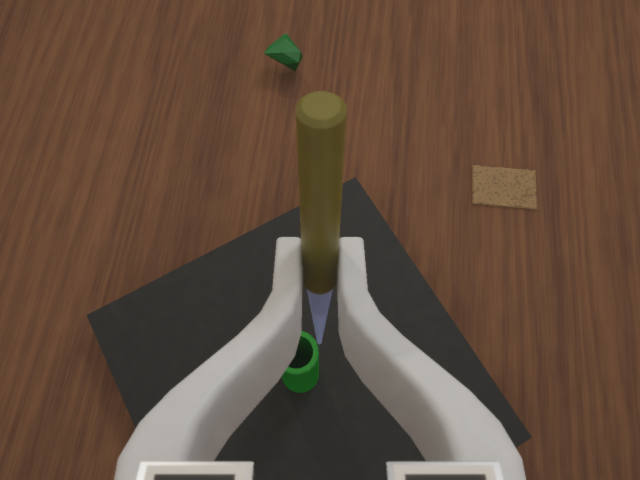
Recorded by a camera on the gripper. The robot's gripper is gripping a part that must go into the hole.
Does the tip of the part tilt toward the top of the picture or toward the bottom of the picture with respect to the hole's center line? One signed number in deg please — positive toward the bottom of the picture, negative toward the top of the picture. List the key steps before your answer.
Tip at (319, 342)
50 mm back along its center line: (320, 257)
If it were straight, that would be at (319, 292)
The difference has a component of 36.0 px toward the top of the picture
At about 4.2 px/mm, that's 36.0 / 4.2 = 8.6 mm
Its rear end leans asin(8.6 / 50) = 10° that way, so its tip points toward the bottom of the picture
Final answer: 10
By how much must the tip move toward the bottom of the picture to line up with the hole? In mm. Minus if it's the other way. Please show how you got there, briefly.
Tip at (319, 342), hole at (296, 351)
Gap along the axis ≈ 12.5 mm
Pushed straight in, it lands at (319, 350)
Its miss has a component of 1.1 px toward the top of the picture
Scale that way ≈ 3.11 px/mm
Offset = 1.1 / 3.11 = 0.4 mm
Final answer: 0.4
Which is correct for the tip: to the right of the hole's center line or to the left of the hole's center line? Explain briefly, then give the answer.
Tip at (319, 342), hole at (296, 351)
Gap along the axis ≈ 12.5 mm
Pushed straight in, it lands at (319, 350)
Its miss has a component of 22.9 px to the right
Scale that way ≈ 3.12 px/mm
Offset = 22.9 / 3.12 = 7.3 mm
Final answer: Right
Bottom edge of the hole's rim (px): (296, 368)
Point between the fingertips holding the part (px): (320, 256)
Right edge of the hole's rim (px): (313, 351)
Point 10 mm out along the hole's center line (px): (295, 345)
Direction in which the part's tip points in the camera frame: [0.00, 0.54, 0.84]
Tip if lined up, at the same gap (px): (294, 343)
